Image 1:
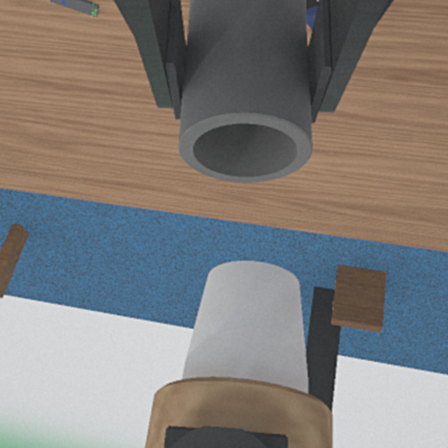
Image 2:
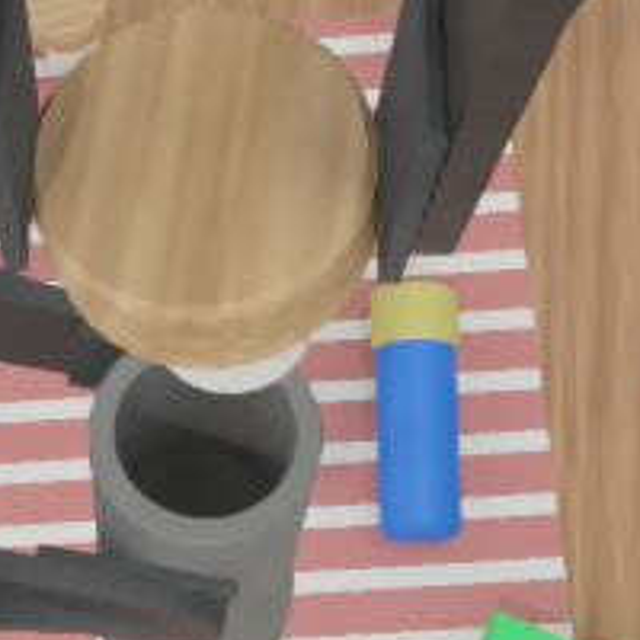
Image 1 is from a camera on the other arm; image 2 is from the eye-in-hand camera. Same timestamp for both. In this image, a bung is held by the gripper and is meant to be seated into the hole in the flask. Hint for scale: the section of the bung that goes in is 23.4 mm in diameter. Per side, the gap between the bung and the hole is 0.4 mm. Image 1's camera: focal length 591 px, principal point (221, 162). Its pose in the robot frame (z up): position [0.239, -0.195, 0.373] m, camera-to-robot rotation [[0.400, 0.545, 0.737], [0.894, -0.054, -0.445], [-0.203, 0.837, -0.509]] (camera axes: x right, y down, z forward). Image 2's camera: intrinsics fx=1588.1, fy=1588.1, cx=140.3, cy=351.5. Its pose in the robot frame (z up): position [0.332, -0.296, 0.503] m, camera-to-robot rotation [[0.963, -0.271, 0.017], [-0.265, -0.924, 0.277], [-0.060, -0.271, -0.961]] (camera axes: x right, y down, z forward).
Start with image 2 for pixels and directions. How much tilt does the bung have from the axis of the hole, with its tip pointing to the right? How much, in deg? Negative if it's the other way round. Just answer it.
+6.9
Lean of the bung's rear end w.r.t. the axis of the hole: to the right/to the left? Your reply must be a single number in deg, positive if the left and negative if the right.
+6.9
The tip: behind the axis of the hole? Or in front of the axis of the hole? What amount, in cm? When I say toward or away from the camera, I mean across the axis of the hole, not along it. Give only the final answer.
behind, 0.22 cm
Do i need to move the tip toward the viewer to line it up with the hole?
yes
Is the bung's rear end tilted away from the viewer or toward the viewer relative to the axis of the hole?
toward
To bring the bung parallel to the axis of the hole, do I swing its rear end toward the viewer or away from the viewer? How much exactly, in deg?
away, 4.1°
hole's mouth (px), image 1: (244, 152)
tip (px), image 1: (253, 282)
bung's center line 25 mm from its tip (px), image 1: (242, 407)
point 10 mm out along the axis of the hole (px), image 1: (244, 190)
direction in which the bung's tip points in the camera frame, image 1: [0.11, -0.80, 0.59]
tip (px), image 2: (232, 314)
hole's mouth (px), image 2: (205, 431)
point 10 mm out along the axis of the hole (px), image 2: (207, 401)
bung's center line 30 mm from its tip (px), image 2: (207, 194)
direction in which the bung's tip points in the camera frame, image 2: [0.13, 0.37, 0.92]
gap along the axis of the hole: 3.03 cm
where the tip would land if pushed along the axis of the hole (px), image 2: (221, 417)
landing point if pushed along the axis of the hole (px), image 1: (254, 156)
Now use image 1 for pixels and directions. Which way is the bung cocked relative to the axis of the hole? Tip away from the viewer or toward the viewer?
away
